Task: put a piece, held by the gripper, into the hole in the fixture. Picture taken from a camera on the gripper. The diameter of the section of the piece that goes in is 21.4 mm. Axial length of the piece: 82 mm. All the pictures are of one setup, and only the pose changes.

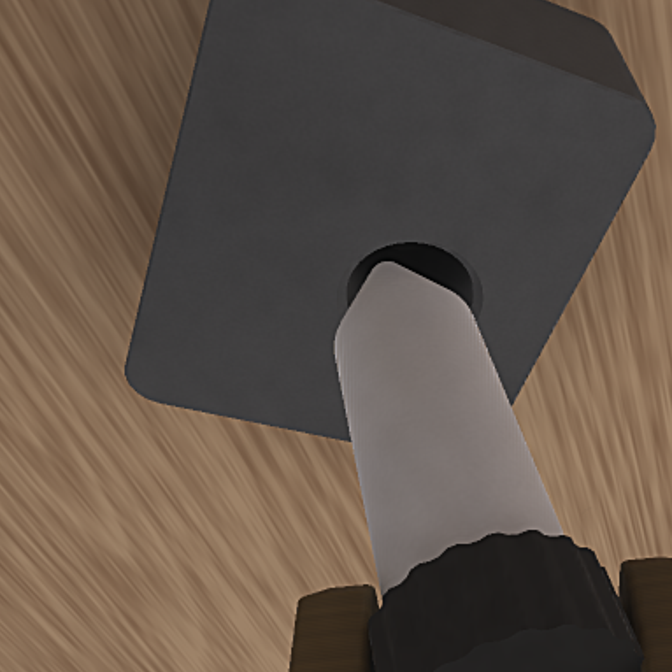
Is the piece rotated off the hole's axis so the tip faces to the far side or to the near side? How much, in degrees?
3° to the far side

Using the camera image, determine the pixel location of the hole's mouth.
[410, 300]

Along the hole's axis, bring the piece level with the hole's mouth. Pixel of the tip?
[386, 220]

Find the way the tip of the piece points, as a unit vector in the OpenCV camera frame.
[-0.29, -0.55, 0.78]

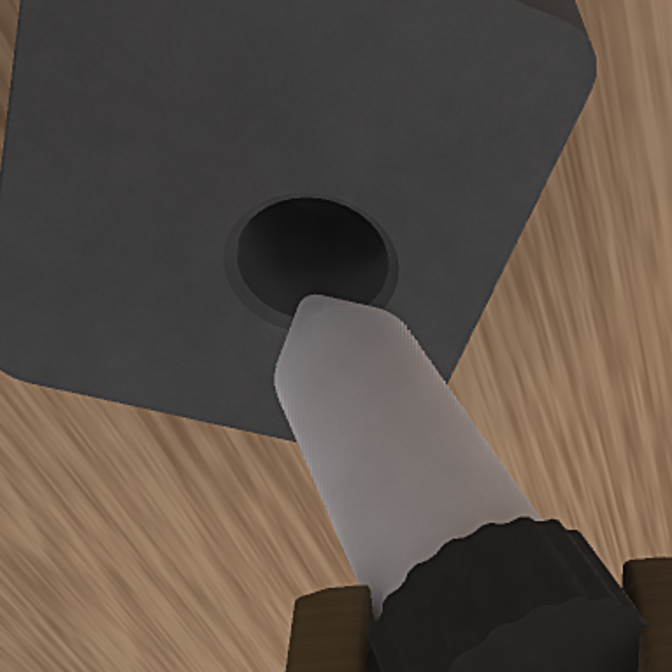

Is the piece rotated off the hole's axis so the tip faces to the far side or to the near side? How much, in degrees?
11° to the far side

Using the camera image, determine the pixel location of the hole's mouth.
[312, 267]

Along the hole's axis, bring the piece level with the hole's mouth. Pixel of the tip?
[316, 294]

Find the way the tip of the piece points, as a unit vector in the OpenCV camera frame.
[-0.45, -0.47, 0.76]

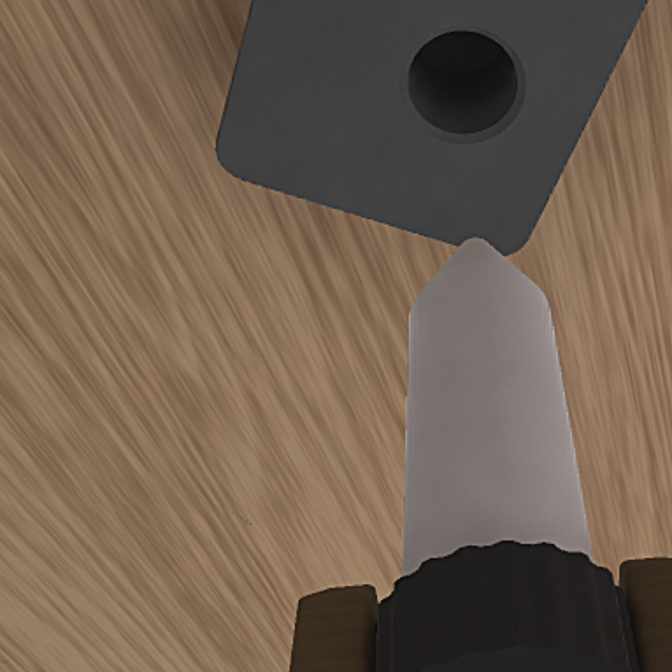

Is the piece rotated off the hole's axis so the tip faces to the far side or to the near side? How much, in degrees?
0°

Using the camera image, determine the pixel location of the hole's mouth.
[463, 87]

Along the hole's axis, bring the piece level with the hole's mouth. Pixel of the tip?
[463, 87]

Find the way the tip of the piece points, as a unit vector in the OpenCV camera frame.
[-0.10, -0.61, 0.79]

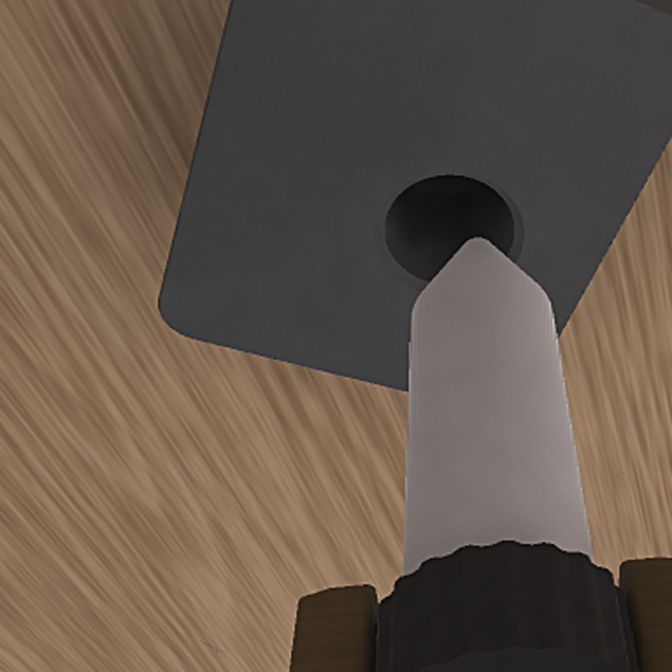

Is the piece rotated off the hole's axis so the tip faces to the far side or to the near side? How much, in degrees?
0°

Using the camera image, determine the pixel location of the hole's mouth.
[450, 236]

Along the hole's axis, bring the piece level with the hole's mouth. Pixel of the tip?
[473, 194]

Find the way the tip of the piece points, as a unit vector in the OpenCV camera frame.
[-0.10, -0.61, 0.79]

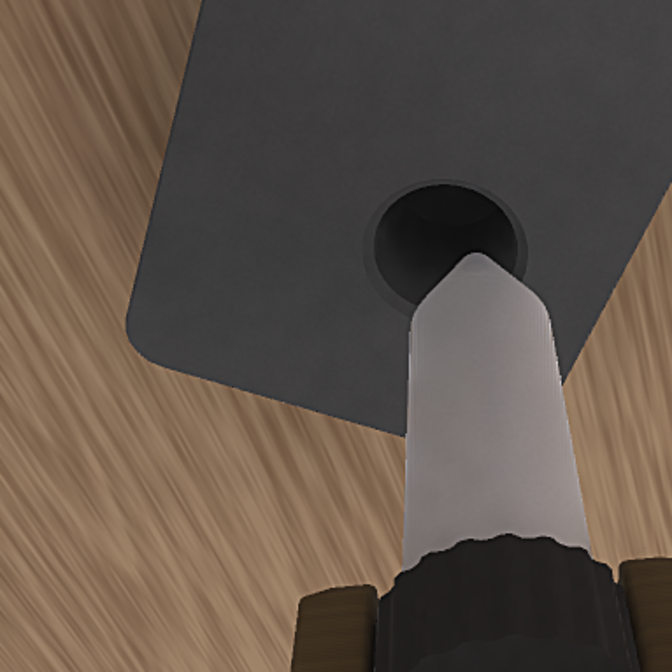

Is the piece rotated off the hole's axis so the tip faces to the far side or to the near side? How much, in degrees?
3° to the near side

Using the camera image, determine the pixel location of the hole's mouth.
[445, 255]

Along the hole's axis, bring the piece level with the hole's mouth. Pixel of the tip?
[476, 260]

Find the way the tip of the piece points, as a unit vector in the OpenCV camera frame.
[-0.10, -0.57, 0.81]

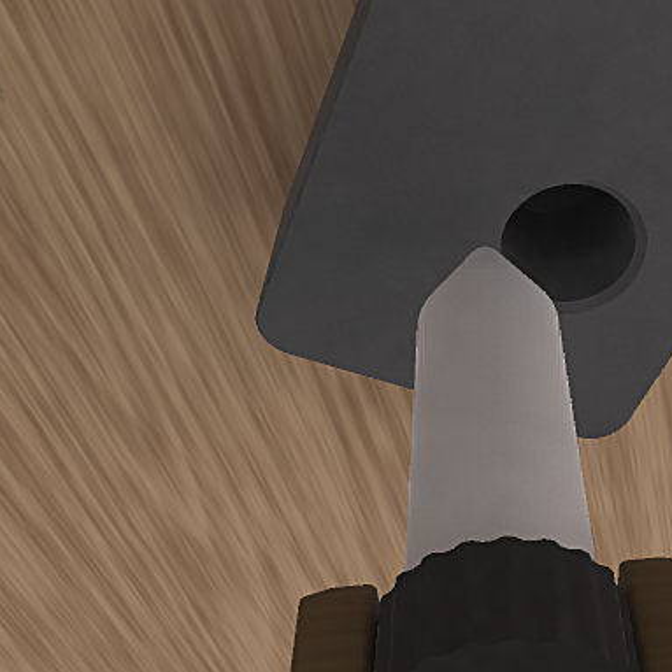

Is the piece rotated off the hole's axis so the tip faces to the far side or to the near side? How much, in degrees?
1° to the near side

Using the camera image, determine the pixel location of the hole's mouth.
[569, 250]

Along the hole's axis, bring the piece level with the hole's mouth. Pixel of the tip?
[482, 237]

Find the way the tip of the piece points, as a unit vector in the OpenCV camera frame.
[-0.08, -0.59, 0.81]

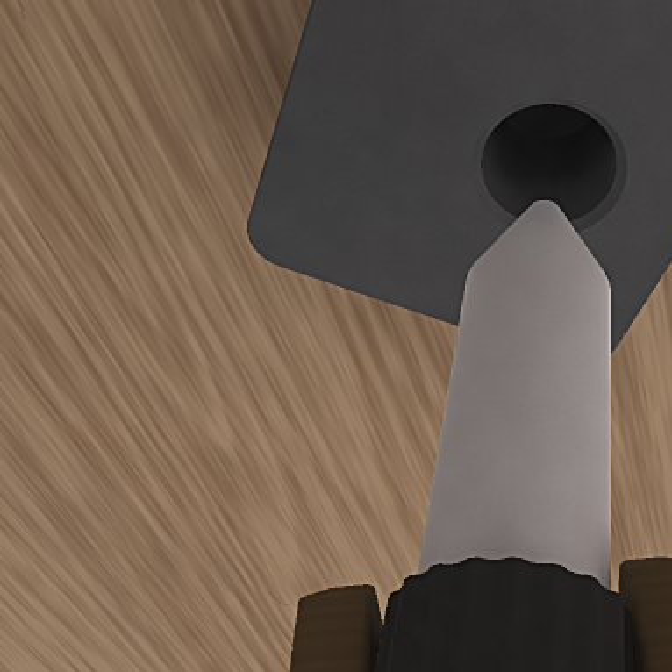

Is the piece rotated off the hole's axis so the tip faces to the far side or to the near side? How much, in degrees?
6° to the near side

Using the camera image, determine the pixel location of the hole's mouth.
[549, 171]

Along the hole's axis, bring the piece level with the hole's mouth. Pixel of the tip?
[544, 157]

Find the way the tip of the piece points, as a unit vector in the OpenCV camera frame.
[0.05, -0.70, 0.72]

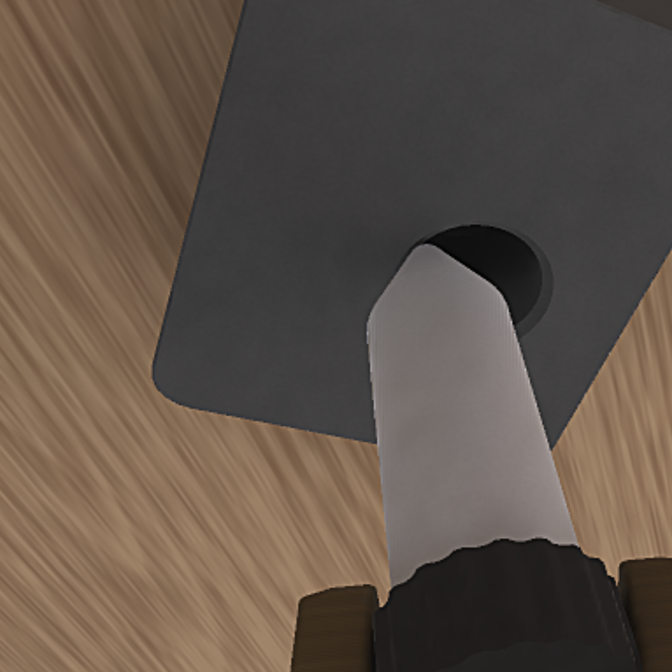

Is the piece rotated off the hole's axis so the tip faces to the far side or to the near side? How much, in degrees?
0°

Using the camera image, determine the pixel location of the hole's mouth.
[473, 290]

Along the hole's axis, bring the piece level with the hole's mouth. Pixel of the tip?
[425, 256]

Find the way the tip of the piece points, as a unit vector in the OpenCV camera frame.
[-0.21, -0.59, 0.78]
